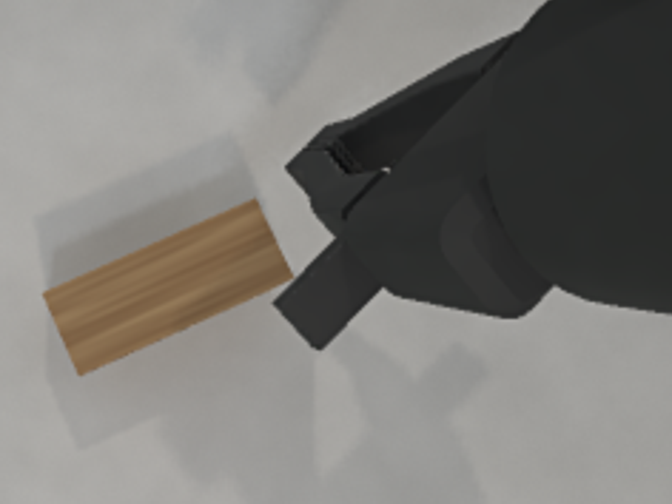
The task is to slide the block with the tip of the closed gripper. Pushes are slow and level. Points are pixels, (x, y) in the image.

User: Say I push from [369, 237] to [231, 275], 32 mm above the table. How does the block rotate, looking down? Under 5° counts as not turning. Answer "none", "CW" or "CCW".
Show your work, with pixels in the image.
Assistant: In the image, it goes mostly left.
The center of mass is at [163, 291].
The push's line passes through the center of mass.
Pushing left, through the center of mass, slides it with almost no turn.
Answer: none
